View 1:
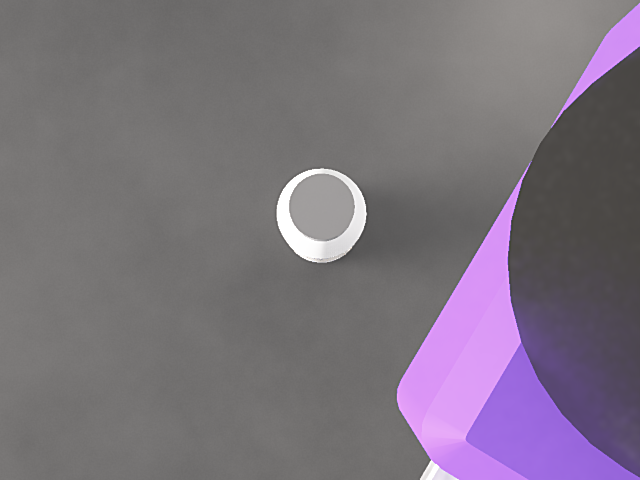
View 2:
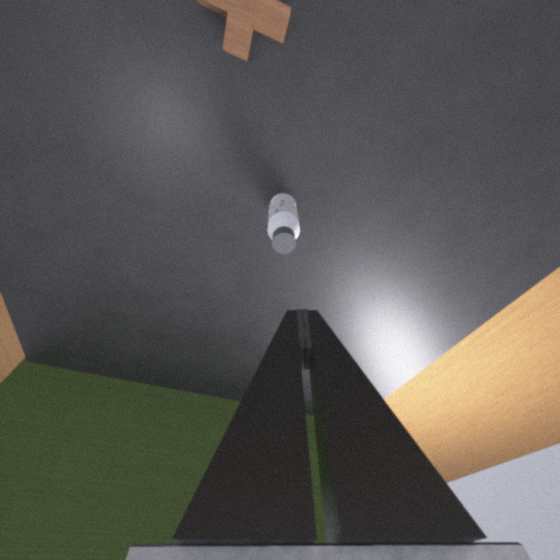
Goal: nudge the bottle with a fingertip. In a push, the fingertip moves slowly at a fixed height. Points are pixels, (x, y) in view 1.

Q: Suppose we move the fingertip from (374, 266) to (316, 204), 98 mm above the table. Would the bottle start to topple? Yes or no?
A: Yes
